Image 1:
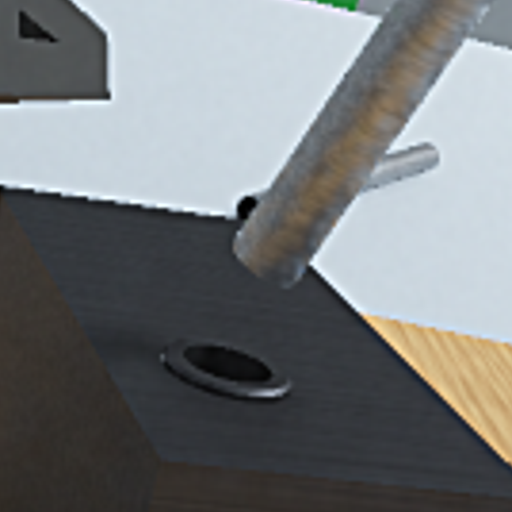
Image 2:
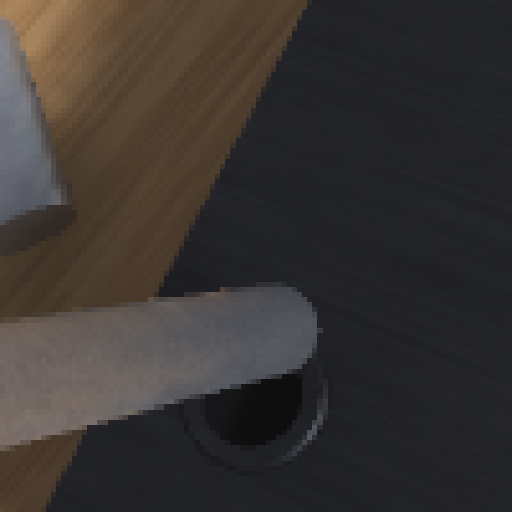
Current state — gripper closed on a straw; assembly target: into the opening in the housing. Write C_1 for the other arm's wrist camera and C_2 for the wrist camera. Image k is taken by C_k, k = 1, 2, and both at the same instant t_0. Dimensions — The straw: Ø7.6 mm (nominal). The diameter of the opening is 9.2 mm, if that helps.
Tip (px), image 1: [264, 261]
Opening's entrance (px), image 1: [227, 363]
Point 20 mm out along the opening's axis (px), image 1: [275, 175]
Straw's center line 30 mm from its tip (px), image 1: [427, 23]
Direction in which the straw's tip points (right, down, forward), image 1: [-0.44, 0.78, 0.45]
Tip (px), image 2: [272, 329]
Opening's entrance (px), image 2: [251, 396]
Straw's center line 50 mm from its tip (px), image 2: [68, 370]
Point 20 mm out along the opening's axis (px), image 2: [163, 332]
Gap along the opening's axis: 9.6 mm
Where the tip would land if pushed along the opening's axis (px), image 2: [311, 360]
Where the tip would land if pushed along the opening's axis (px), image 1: [242, 347]

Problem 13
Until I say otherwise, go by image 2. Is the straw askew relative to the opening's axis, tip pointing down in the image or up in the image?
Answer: Up

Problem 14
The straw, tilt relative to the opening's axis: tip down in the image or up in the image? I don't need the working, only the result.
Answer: Up

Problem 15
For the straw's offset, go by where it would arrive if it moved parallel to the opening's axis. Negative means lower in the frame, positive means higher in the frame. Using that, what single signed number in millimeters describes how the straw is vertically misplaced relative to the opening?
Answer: +2.2 mm

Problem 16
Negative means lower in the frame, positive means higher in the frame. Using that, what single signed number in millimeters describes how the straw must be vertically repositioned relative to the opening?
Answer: -2.2 mm

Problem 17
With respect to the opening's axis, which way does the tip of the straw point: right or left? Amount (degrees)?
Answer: Left, 1 degree

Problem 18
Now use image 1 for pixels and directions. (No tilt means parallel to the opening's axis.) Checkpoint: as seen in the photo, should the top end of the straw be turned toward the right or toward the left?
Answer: left

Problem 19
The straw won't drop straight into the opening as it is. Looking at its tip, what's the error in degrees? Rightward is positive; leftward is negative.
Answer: -18°

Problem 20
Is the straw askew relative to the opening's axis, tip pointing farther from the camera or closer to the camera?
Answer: Farther

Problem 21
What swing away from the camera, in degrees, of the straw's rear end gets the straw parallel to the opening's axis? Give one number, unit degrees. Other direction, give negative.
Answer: 10
